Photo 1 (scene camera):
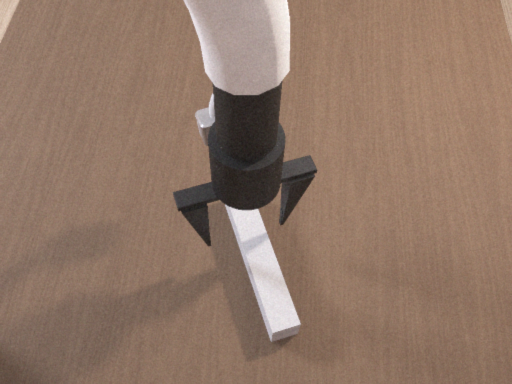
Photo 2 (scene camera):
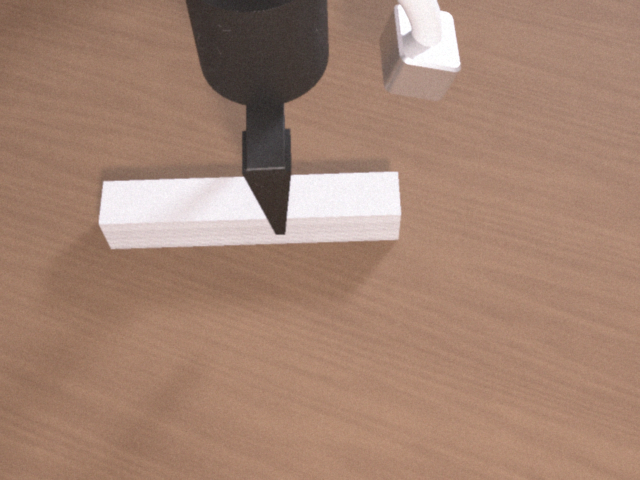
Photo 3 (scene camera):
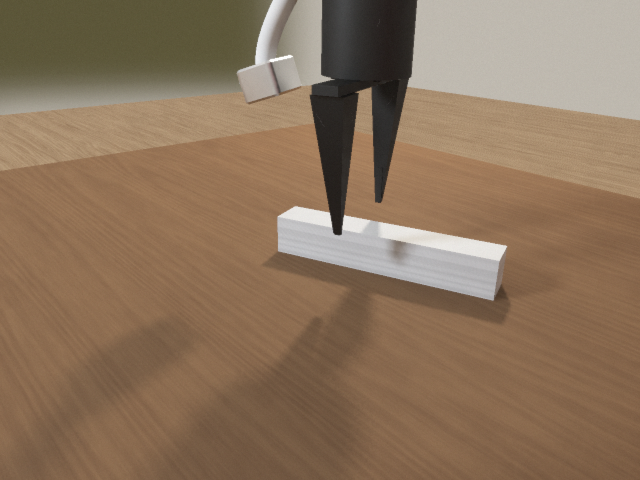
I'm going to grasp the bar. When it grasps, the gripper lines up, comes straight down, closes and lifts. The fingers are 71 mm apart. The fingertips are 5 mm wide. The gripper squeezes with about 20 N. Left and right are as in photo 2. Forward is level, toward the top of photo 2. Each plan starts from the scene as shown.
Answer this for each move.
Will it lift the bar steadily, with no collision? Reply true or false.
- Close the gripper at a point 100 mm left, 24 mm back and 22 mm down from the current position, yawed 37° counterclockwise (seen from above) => false
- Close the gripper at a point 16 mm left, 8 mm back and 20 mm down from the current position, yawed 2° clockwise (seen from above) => true
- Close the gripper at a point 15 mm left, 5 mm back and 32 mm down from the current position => true
